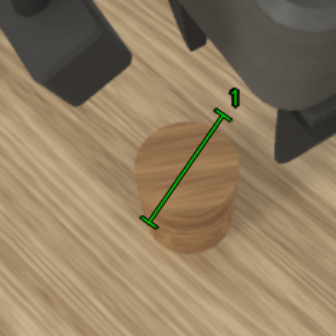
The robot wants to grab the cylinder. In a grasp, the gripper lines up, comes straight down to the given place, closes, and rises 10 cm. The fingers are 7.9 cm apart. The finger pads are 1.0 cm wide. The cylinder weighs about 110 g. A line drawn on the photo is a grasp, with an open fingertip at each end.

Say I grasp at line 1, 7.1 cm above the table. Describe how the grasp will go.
The fingers miss it, and close on air.
